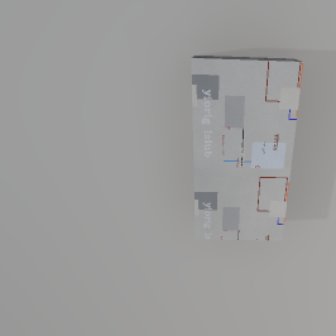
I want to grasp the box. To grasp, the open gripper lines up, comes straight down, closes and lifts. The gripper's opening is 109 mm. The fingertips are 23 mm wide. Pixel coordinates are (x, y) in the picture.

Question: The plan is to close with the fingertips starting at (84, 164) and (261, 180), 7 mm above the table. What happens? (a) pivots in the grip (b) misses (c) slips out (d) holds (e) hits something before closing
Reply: e
